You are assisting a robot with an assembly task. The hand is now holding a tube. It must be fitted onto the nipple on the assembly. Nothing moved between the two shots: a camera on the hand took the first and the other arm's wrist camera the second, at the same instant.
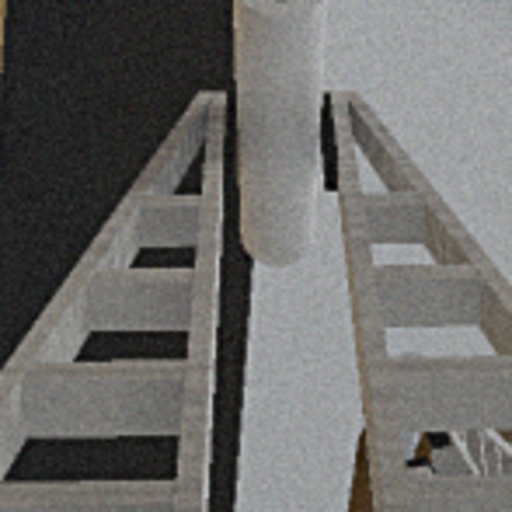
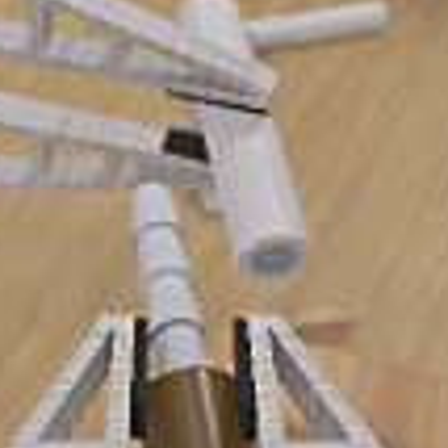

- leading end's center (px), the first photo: [277, 233]
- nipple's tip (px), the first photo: [411, 369]
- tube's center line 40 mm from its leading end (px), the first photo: [279, 55]
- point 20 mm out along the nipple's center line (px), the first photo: [427, 296]
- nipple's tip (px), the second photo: [150, 196]
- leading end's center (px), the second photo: [275, 260]
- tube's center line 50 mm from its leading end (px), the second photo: [210, 26]
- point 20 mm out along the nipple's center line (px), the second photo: [129, 87]
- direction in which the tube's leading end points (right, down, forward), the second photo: [0.15, 0.64, -0.75]
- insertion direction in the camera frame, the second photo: [0.15, 0.64, -0.75]
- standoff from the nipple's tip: 2.7 mm
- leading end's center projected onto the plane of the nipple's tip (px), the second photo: [279, 276]
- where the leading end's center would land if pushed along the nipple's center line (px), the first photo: [277, 242]
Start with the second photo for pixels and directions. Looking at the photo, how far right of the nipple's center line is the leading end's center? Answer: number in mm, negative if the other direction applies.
13.7
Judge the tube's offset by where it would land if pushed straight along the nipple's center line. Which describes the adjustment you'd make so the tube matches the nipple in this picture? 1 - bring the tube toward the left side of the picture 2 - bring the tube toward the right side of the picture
1
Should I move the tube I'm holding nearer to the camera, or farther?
I should move it nearer.
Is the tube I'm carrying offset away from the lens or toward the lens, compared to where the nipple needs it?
It's offset away from the lens.
